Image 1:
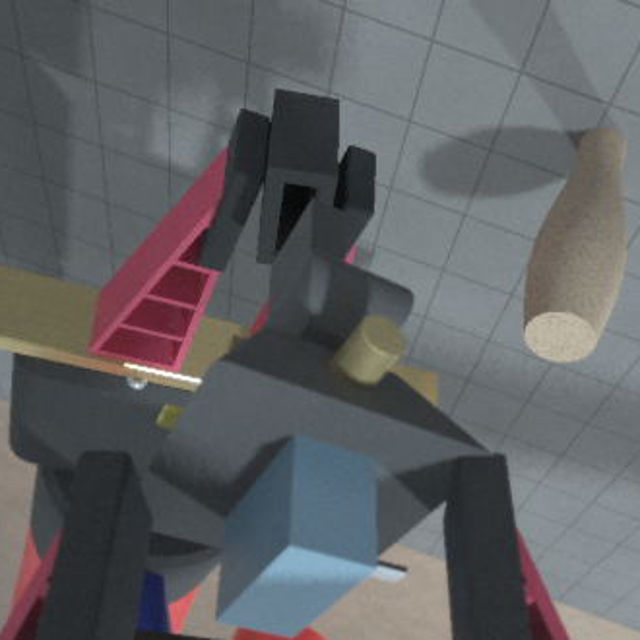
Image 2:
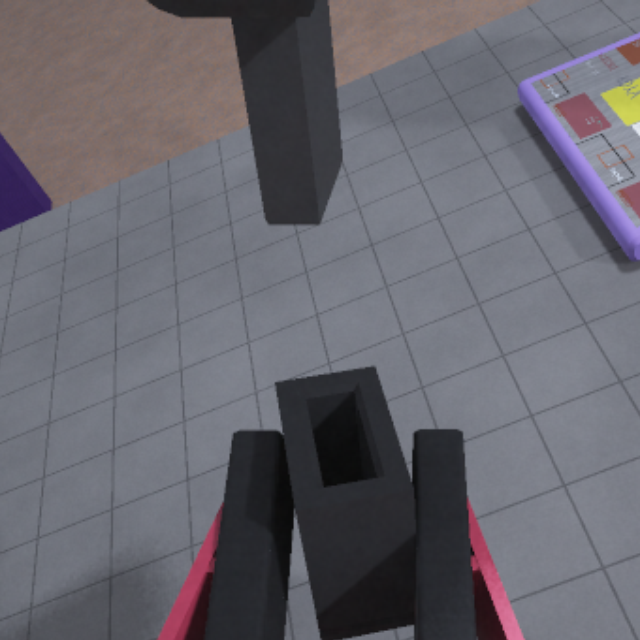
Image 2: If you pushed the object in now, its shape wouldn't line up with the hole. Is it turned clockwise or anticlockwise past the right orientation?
It's turned clockwise past it.
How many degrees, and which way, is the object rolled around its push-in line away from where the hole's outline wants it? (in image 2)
18° clockwise.
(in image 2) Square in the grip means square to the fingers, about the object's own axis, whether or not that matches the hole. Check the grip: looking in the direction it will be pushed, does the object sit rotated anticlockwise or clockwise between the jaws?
It sits rotated clockwise between the jaws.
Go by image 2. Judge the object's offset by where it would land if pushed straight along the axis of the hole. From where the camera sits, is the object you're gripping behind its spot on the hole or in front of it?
Behind
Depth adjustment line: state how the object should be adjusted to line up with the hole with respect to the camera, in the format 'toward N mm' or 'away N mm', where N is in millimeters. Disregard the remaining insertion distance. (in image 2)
toward 13.7 mm
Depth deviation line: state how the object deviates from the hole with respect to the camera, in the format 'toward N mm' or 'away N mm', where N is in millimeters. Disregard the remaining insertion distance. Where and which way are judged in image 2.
away 13.7 mm
